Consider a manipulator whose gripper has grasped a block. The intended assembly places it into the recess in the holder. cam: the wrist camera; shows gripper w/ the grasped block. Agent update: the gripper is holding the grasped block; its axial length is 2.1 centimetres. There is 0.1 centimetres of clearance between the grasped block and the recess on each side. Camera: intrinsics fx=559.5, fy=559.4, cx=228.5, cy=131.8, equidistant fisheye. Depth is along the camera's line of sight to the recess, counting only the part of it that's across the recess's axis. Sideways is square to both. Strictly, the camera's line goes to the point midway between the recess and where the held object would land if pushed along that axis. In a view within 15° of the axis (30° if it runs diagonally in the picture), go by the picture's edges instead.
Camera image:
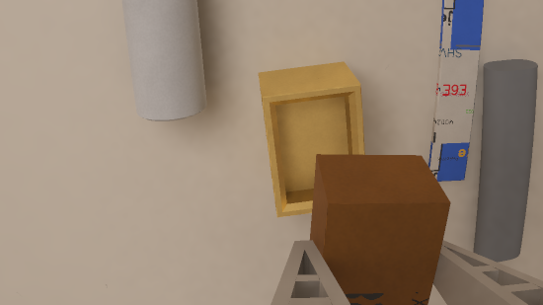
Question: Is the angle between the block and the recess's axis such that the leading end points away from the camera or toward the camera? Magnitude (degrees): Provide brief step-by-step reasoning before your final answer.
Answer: Leading end at [361, 226]
20 mm back along its center line: [377, 280]
If it were straight, that would be at [380, 278]
The difference has a component of 0.3 px away from the camera
At about 3.88 px/mm, that's 0.3 / 3.88 = 0.1 mm
Its tail end leans asin(0.1 / 20) = 0° that way
Answer: 0°

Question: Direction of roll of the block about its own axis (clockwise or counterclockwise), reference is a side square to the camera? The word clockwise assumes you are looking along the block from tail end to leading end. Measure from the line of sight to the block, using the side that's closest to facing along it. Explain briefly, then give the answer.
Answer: Across its leading end, its midline runs from [310, 226] to [409, 226]
Square to the camera, that would run from [312, 242] to [409, 211]
So it's rolled about 21° clockwise
Answer: Clockwise

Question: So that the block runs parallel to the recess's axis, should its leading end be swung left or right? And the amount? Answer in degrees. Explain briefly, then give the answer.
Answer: Leading end at [361, 226]
20 mm back along its center line: [377, 280]
If it were straight, that would be at [380, 278]
The difference has a component of 3.8 px left
At about 5.08 px/mm, that's 3.8 / 5.08 = 0.7 mm
Its tail end leans asin(0.7 / 20) = 2° that way, so its leading end points right
Answer: Left, 2°

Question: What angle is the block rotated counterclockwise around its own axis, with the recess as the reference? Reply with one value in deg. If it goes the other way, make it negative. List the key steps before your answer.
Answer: Across its leading end, its midline runs from [310, 226] to [409, 226]
Matched to the recess, that would run from [310, 233] to [410, 220]
So it's rolled about 8° clockwise
Answer: -8

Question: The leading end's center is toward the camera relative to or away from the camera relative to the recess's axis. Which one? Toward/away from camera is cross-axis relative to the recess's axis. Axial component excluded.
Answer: Toward

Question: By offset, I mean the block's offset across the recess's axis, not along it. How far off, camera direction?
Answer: 11.6 mm too close to the camera.
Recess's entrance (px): [317, 154]
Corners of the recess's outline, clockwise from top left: [275, 107], [349, 97], [355, 197], [287, 206]
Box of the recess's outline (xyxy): [275, 97, 355, 206]
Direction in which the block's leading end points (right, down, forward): [0.04, -0.38, 0.92]
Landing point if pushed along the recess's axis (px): [318, 120]
